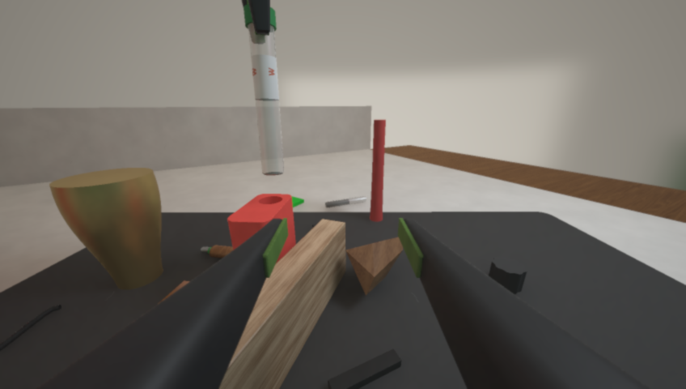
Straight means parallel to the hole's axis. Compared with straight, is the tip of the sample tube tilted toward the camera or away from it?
The tip is tilted 3° toward the camera.
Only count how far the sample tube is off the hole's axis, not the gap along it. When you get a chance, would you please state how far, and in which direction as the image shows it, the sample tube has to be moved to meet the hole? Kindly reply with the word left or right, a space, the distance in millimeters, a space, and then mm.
left 4.7 mm
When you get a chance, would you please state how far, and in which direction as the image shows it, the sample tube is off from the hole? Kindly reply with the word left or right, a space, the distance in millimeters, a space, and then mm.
right 4.7 mm
